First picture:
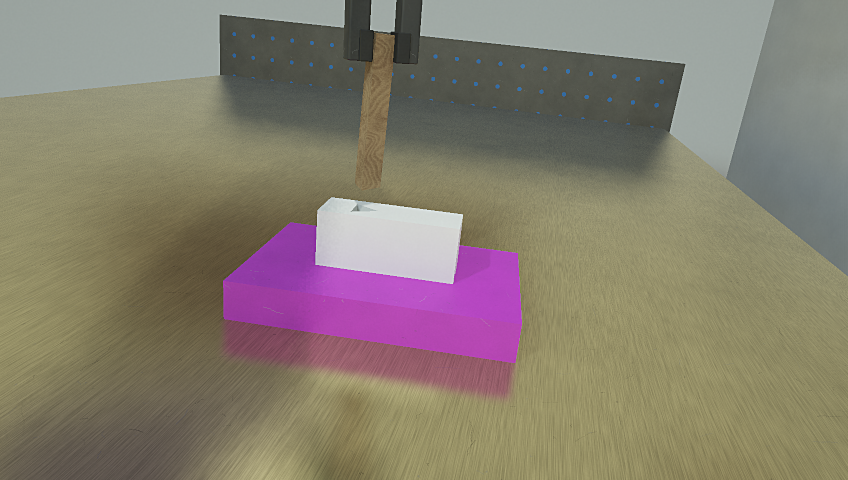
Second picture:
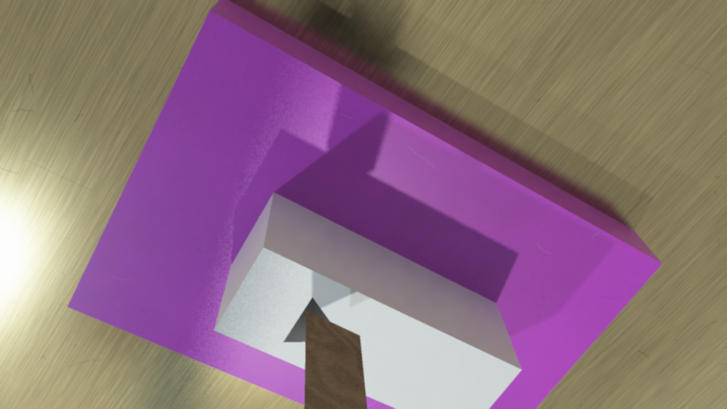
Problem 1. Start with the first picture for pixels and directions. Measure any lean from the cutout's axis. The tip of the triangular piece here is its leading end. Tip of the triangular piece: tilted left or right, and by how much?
Left by 2°
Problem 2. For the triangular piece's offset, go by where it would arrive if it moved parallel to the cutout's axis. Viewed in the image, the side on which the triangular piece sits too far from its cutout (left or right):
Right
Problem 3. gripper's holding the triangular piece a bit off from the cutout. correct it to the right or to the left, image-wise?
to the left
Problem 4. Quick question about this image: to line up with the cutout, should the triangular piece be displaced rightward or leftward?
It should be displaced leftward.
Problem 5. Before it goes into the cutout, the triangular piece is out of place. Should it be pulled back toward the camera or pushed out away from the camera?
Pulled back
